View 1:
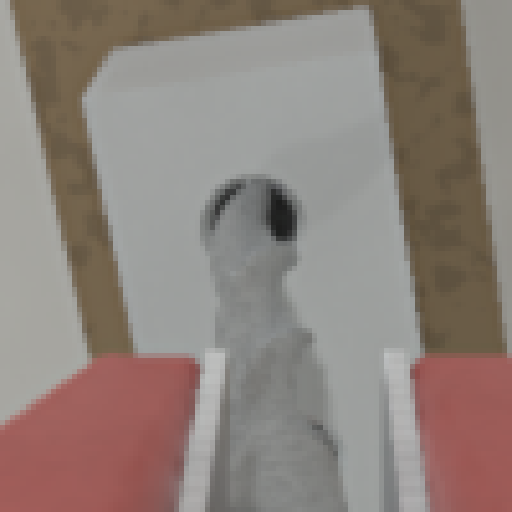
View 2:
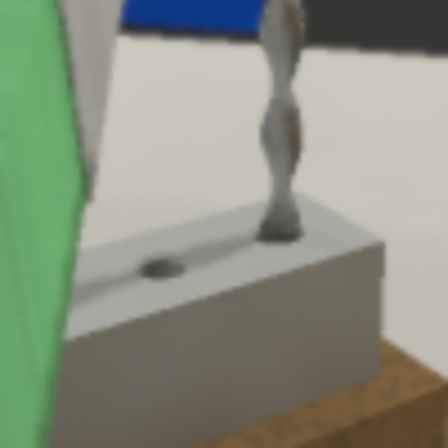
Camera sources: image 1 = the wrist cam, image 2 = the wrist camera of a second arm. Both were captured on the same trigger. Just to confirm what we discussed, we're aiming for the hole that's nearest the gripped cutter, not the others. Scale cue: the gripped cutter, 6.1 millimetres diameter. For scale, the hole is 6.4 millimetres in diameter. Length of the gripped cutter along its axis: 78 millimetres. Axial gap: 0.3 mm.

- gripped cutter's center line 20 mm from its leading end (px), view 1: [261, 317]
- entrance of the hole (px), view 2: [275, 232]
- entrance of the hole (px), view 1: [253, 228]
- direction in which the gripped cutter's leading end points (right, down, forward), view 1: [-0.07, -0.43, 0.90]
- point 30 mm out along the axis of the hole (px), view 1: [236, 365]
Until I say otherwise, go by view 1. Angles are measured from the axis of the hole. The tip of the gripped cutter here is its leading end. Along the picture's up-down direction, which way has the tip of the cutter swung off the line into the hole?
Upward
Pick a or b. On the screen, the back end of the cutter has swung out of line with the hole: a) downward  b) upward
a
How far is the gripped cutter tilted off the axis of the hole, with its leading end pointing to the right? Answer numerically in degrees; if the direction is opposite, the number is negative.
-4
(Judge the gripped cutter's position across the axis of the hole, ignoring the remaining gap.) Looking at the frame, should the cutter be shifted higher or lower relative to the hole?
Lower
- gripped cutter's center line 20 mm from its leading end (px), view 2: [281, 98]
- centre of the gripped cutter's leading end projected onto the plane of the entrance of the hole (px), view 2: [280, 231]
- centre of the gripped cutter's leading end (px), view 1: [249, 218]
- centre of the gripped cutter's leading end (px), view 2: [280, 229]
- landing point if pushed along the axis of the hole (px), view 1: [249, 217]
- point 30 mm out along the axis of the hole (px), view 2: [281, 27]
